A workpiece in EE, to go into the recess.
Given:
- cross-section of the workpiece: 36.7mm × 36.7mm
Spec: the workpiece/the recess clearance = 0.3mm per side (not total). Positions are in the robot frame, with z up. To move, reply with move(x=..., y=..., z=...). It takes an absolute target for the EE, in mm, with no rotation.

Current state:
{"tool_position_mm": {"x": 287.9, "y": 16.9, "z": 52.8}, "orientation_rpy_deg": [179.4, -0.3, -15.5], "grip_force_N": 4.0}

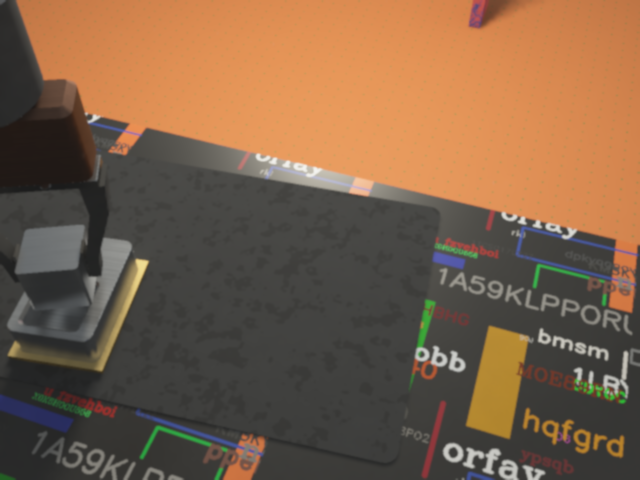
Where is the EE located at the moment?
{"x": 287.9, "y": 16.9, "z": 52.8}

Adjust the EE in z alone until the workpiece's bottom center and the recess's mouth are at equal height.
move(x=287.9, y=16.9, z=43.4)
